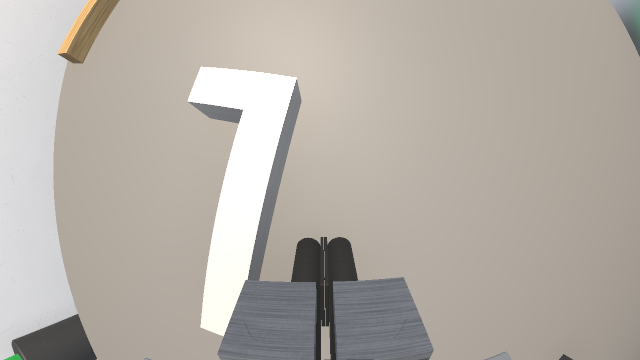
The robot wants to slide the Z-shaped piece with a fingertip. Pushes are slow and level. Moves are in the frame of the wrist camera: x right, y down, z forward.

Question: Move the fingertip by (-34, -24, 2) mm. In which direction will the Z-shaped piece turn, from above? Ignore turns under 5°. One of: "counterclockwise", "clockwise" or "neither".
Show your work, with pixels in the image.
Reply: The push goes from (324, 257) to (245, 199).
In the image, it goes mostly left.
The center of mass is at (248, 209). Projected to the push's height, it's at (252, 208).
The push's line passes through the center of mass.
Pushing left, through the center of mass, slides it with almost no turn.
Answer: neither
